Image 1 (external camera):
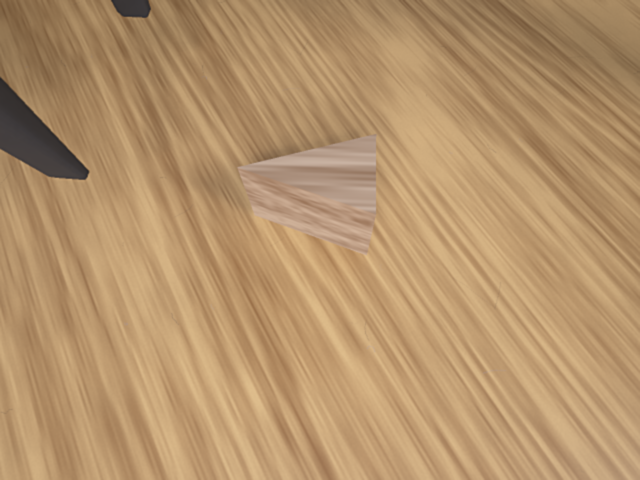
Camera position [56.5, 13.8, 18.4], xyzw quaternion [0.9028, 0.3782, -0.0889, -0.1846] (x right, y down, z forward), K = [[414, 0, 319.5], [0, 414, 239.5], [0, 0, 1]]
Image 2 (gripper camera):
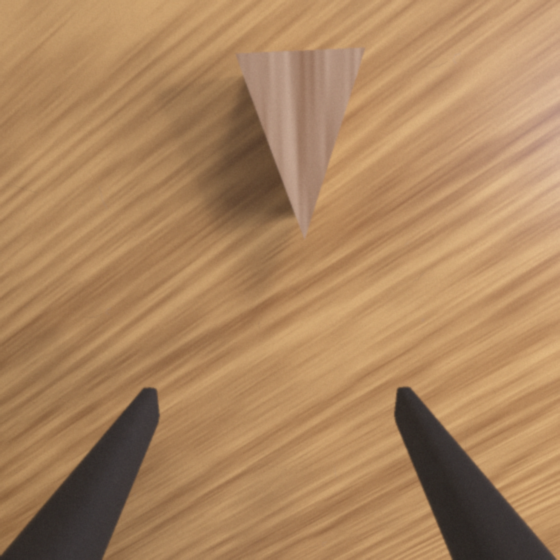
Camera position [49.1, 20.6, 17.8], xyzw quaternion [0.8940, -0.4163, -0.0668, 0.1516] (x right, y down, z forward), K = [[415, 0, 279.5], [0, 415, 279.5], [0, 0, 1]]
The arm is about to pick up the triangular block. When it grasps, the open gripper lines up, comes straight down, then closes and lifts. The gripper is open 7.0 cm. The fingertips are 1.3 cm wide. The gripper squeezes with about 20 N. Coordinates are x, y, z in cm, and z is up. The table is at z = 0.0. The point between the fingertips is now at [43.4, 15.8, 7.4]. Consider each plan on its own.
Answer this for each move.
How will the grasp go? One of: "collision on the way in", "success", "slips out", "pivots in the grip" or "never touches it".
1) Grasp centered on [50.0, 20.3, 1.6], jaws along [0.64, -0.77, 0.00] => success
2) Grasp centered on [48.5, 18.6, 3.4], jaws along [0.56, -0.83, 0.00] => success
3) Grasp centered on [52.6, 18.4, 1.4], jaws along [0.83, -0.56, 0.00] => collision on the way in
